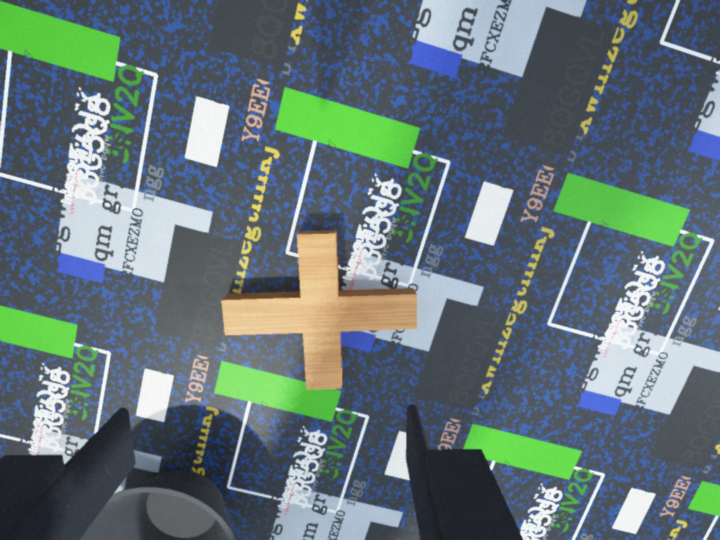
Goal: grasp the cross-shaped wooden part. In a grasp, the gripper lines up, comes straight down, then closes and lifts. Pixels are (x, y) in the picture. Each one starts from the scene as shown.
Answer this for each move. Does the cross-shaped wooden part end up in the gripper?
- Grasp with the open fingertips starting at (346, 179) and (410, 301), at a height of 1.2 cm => No.
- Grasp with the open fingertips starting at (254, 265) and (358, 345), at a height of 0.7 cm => Yes.
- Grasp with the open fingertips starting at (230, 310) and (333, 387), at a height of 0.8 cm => No.
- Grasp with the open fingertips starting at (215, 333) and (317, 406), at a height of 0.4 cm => No.
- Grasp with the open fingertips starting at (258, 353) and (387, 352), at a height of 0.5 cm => Yes.
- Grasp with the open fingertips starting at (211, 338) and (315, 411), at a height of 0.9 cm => No.
